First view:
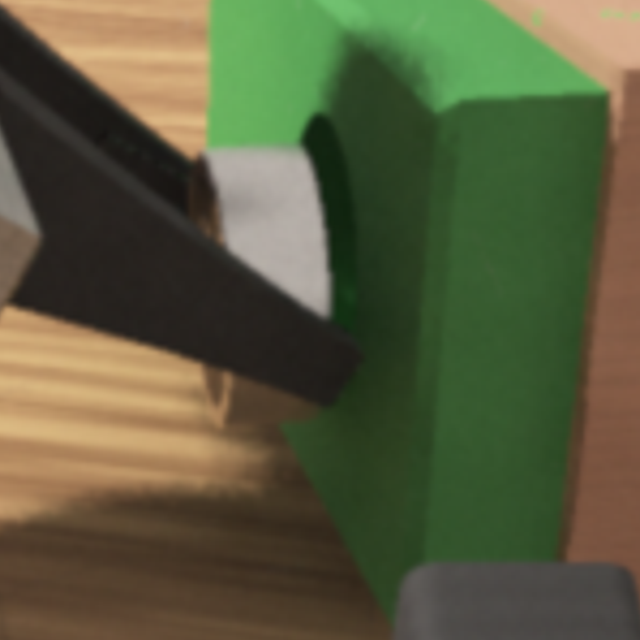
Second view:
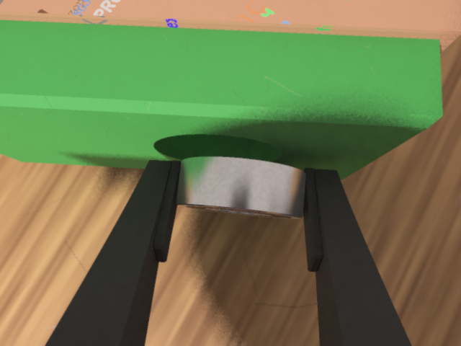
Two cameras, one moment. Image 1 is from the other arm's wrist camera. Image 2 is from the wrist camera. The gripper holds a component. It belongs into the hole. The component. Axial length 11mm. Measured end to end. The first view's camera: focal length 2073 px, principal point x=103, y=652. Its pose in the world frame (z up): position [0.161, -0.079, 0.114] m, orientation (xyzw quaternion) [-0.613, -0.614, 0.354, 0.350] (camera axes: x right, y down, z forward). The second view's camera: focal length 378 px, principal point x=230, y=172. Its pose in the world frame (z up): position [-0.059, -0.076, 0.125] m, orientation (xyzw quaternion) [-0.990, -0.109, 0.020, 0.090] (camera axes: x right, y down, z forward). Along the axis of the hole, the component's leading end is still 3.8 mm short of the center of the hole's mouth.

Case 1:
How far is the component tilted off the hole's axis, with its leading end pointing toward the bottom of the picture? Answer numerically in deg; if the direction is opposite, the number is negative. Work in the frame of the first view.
-1

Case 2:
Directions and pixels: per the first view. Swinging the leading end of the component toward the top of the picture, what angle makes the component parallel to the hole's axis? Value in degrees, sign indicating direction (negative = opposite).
-1

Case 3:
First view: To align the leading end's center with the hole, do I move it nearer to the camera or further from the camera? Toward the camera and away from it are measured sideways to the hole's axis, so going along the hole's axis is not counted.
further

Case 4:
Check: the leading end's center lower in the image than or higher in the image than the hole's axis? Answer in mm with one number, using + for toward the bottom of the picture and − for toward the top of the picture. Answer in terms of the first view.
3

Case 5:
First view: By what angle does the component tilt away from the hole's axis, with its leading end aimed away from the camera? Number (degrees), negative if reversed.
-3

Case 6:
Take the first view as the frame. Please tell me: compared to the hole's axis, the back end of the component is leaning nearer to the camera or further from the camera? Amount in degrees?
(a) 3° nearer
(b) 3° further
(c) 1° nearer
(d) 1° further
b
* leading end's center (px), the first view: x=301, y=282
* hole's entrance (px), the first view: x=321, y=254
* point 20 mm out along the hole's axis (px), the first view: x=150, y=264
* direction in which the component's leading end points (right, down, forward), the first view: [0.99, -0.10, 0.07]
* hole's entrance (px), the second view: x=217, y=152
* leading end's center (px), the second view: x=243, y=169
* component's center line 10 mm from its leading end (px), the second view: x=239, y=209
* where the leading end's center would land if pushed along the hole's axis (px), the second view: x=244, y=154
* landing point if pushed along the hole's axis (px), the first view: x=335, y=280

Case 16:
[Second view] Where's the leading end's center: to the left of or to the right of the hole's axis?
right

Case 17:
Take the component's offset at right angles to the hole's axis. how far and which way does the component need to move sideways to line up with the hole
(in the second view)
7 mm left
